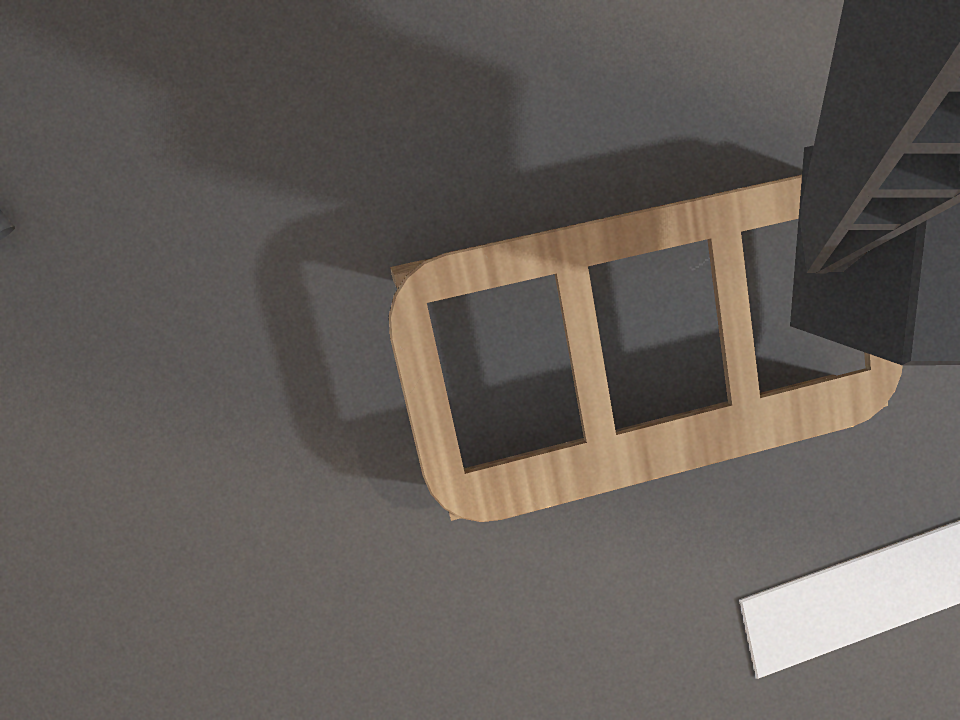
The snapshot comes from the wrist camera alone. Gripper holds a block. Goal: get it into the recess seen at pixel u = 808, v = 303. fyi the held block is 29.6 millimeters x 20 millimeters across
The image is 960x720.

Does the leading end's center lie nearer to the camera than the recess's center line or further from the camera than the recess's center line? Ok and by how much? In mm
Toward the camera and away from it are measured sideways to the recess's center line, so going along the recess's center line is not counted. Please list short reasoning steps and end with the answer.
Leading end at [854, 238], recess at [808, 303]
Gap along the axis ≈ 24.4 mm
Pushed straight in, it lands at [774, 233]
Its miss has a component of 48.3 px nearer to the camera
Scale that way ≈ 4.44 px/mm
Offset = 48.3 / 4.44 = 10.9 mm
Answer: nearer, 10.9 mm
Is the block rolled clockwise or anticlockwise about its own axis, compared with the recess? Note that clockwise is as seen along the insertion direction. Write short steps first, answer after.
Across its leading end, its midline runs from [846, 321] to [862, 151]
Matched to the recess, that would run from [862, 319] to [845, 153]
So it's rolled about 11° clockwise
Answer: clockwise
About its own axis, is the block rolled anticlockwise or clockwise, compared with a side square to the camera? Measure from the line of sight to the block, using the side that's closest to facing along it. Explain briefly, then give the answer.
Across its leading end, its midline runs from [846, 321] to [862, 151]
Square to the camera, that would run from [841, 321] to [867, 152]
So it's rolled about 3° anticlockwise
Answer: anticlockwise
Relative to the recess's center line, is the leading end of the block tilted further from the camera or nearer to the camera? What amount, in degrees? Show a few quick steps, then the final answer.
If it were straight, the block would be seen about 36° from end-on
It's seen about 27° from end-on
Its tail end leans 36 - 27 = 9° nearer to the camera, so its leading end points further from the camera
Answer: further, 9 degrees
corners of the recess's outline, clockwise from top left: [740, 231], [858, 205], [871, 370], [760, 398]
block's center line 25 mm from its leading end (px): [948, 243]
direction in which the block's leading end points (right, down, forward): [0.00, -0.19, 0.98]
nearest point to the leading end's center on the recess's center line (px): [892, 321]
